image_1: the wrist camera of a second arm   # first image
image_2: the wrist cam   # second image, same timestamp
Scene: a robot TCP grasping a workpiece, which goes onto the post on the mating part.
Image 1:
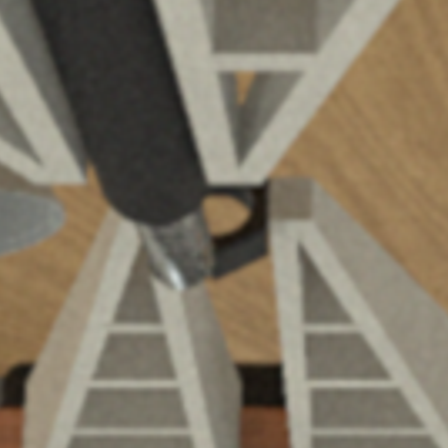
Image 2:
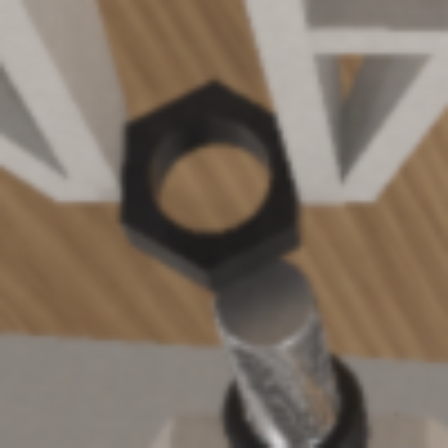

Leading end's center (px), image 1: (216, 201)
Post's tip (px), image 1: (182, 259)
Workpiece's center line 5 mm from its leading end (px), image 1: (218, 227)
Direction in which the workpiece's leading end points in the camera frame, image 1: [0.03, -0.47, -0.88]
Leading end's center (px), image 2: (218, 200)
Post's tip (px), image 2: (264, 301)
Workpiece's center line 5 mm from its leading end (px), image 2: (210, 174)
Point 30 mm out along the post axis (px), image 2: (200, 64)
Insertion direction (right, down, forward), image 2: [-0.02, 0.38, 0.93]
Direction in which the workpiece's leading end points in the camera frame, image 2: [-0.05, 0.27, 0.96]
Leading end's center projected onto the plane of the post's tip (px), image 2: (219, 205)
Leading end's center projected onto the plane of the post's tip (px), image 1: (215, 198)
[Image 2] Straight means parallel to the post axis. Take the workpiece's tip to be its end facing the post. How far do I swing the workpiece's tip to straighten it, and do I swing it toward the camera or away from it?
7°, toward the camera
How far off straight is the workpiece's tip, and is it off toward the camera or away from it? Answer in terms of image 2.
7°, away from the camera
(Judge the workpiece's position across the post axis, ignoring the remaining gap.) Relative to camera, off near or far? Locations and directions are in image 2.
Far
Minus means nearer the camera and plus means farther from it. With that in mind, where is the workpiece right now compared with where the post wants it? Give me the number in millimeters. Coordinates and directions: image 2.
+6.4 mm
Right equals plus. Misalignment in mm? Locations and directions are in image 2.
-1.0 mm
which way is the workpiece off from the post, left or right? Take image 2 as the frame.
left
